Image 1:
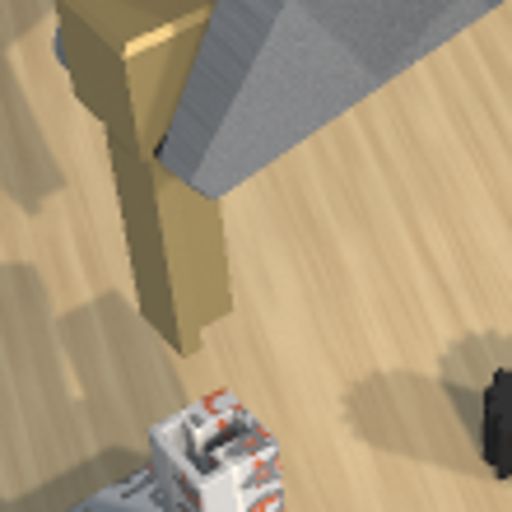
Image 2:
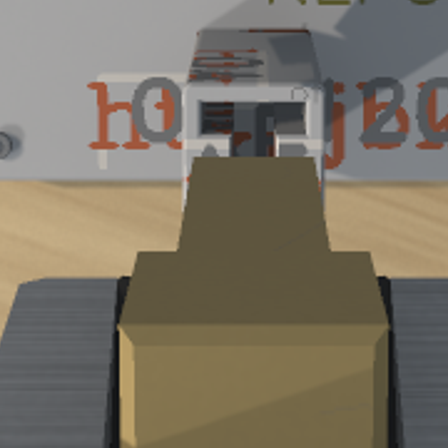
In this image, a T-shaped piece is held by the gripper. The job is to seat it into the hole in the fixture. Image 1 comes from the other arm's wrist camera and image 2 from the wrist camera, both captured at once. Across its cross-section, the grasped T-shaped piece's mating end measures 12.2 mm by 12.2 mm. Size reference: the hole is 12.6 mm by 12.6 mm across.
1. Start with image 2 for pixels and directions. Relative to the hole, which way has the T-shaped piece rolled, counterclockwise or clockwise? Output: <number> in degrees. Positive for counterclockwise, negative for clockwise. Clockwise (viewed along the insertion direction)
0

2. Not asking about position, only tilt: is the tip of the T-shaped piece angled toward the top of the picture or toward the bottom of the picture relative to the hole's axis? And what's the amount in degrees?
0°

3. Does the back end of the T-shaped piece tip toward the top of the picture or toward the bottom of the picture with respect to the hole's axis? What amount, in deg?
0°
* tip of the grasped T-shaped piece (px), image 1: x=193, y=319
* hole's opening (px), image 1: x=212, y=435
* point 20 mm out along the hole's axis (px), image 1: x=199, y=351
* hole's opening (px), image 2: x=253, y=153
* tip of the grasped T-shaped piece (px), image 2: x=253, y=214
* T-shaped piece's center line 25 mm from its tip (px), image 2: x=253, y=296
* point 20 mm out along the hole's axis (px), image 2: x=253, y=197
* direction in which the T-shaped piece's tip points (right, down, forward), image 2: [0.00, -0.19, 0.98]
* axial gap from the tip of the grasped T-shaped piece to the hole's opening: 27 mm
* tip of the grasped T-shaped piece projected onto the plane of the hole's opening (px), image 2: x=253, y=152
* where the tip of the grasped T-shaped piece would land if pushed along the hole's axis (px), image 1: x=211, y=436

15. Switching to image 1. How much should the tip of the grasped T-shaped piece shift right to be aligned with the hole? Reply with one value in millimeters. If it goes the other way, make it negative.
0
